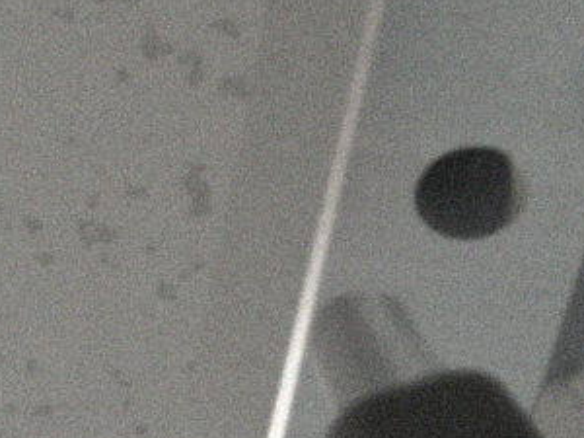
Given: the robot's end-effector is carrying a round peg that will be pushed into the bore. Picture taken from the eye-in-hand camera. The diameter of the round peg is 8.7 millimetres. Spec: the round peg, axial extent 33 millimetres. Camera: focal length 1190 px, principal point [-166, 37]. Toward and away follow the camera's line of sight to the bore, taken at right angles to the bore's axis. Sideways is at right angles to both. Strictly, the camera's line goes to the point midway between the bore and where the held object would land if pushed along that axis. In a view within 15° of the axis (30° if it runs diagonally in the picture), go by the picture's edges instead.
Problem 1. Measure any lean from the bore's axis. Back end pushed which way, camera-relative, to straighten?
Away from the camera.
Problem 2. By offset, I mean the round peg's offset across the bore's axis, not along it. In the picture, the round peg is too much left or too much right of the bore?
Too much left
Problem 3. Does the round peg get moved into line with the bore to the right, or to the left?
right
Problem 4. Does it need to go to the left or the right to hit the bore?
right
